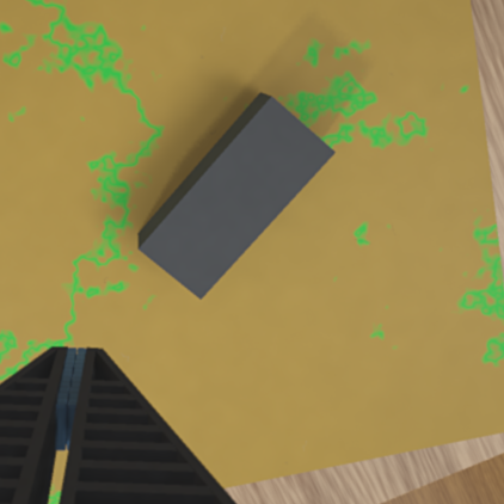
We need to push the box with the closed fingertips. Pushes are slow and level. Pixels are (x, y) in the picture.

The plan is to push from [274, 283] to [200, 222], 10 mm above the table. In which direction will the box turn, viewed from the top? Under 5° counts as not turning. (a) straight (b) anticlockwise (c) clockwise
c
